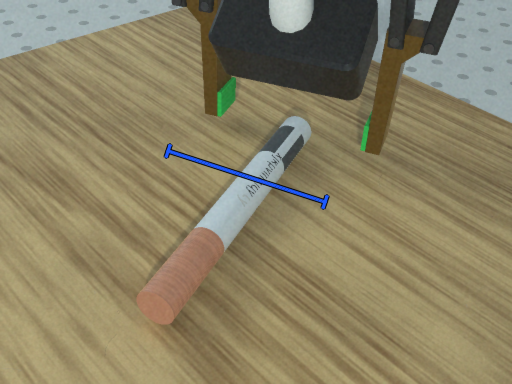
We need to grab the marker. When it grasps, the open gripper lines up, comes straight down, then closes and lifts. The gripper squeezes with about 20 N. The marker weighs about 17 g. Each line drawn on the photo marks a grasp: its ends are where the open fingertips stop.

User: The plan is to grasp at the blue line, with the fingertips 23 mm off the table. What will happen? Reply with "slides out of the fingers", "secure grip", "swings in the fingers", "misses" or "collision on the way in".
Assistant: misses
